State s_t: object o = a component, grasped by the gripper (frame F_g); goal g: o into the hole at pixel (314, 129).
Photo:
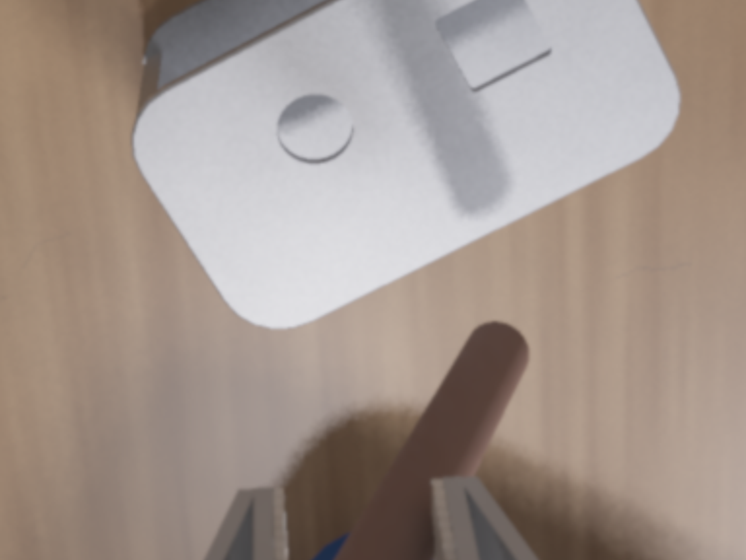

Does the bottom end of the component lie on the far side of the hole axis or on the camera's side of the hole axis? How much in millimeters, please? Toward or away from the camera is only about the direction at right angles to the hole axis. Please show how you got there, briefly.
Leading end at (497,351), hole at (314,129)
Gap along the axis ≈ 18.1 mm
Pushed straight in, it lands at (479,280)
Its miss has a component of 177.7 px away from the camera
Scale that way ≈ 6.82 px/mm
Offset = 177.7 / 6.82 = 26.1 mm
Answer: Far side, 26.1 mm
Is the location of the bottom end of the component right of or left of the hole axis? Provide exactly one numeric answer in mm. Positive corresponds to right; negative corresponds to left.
17.6
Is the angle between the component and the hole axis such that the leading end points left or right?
Right
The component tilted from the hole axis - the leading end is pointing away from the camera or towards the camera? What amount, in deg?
Away, 13 degrees
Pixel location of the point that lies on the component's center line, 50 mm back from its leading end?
(392,544)
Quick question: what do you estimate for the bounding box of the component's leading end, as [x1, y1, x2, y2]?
[466, 321, 529, 382]
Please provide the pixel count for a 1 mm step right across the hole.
7.8
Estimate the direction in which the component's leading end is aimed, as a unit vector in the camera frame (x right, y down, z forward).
[0.30, -0.21, 0.93]
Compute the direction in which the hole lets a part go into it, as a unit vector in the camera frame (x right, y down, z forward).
[-0.04, -0.37, 0.93]
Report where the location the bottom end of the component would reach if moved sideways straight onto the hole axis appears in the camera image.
(320,191)
